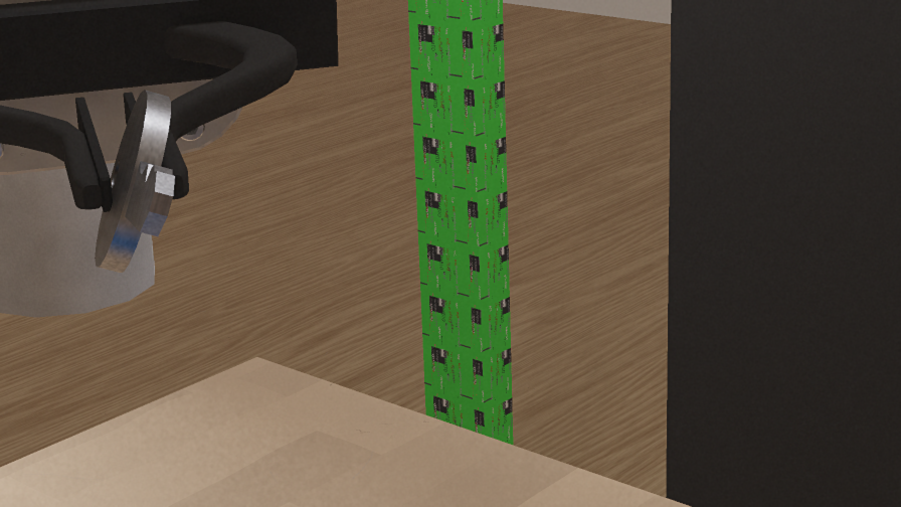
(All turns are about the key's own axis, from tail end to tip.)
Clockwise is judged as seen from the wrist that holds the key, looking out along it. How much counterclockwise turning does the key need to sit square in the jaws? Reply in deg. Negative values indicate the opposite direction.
-22

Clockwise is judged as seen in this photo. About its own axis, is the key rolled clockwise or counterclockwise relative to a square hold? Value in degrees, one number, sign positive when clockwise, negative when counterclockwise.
22

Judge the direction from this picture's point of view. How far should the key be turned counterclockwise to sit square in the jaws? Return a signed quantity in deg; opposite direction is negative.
22
